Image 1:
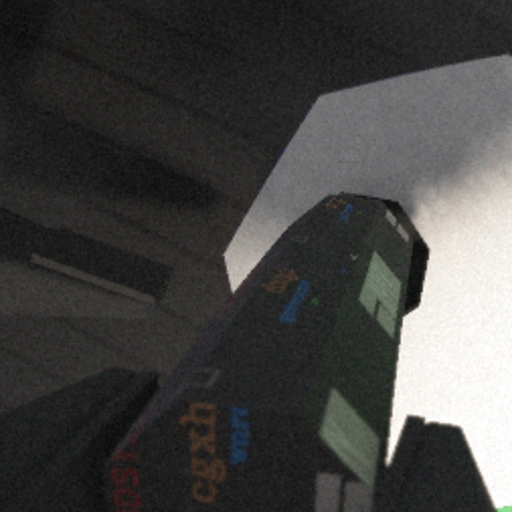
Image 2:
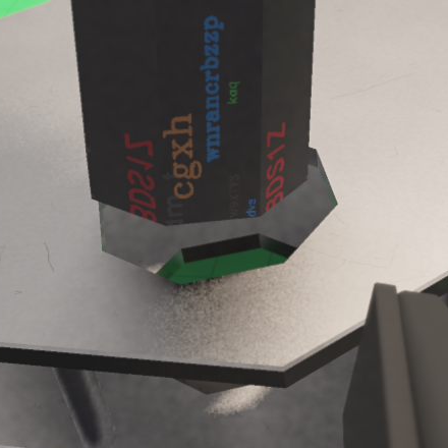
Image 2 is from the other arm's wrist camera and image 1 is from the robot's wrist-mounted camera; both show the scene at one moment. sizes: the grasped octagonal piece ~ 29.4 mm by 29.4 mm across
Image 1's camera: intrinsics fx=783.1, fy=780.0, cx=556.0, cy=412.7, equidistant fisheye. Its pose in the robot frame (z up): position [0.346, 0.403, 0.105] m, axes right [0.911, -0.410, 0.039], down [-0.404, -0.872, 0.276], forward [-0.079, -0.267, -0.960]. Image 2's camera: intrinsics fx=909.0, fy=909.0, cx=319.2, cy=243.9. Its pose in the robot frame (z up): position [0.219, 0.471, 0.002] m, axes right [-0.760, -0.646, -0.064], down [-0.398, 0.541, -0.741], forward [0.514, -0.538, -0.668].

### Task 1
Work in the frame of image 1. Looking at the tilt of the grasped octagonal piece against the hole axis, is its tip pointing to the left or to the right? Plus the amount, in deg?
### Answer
left, 6°

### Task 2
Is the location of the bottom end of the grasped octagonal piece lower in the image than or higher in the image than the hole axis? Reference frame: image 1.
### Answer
higher

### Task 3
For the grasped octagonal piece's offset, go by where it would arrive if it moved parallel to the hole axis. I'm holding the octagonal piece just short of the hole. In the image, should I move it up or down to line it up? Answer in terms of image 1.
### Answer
down

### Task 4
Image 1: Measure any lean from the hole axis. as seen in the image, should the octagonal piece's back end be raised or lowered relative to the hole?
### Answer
it should be raised.

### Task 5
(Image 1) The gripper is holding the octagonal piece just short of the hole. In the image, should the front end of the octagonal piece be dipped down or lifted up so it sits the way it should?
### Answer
down

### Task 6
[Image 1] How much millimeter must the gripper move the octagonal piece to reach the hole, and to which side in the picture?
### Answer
0.7 mm to the right

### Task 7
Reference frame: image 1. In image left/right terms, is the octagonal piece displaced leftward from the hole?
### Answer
Yes
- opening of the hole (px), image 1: [357, 265]
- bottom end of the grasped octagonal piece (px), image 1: [347, 258]
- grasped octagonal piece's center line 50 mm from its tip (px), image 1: [316, 330]
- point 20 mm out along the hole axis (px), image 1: [337, 273]
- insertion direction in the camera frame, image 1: [-0.04, -0.28, 0.96]
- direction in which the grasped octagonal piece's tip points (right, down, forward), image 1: [-0.14, -0.43, 0.89]
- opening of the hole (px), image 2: [215, 197]
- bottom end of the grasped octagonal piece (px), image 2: [195, 168]
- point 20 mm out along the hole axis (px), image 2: [193, 79]
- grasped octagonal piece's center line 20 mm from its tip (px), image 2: [191, 30]
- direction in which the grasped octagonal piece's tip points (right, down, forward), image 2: [-0.05, 0.84, 0.53]
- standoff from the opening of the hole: 6.6 mm
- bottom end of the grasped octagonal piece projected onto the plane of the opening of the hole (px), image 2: [202, 204]
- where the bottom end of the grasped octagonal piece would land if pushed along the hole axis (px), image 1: [353, 256]

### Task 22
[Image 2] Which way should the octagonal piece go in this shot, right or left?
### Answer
It should go right.

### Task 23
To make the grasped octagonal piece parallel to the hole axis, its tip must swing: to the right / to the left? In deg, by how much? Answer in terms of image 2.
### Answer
right, 8°
